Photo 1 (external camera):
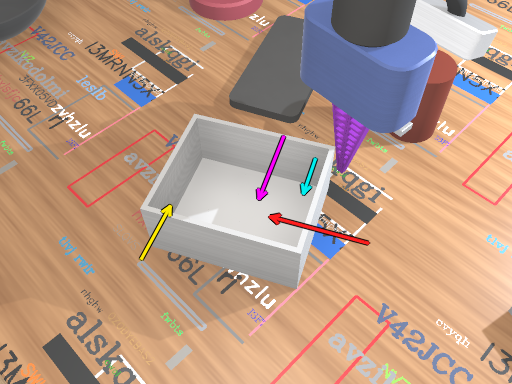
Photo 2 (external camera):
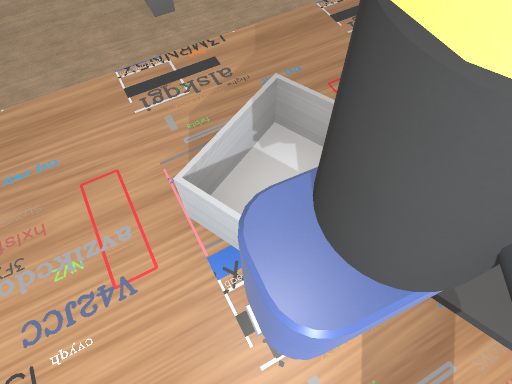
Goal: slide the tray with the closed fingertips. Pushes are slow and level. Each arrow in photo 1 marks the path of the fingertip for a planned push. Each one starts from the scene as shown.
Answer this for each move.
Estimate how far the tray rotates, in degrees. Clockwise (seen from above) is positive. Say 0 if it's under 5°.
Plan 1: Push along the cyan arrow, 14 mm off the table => 16
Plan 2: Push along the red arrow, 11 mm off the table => 0
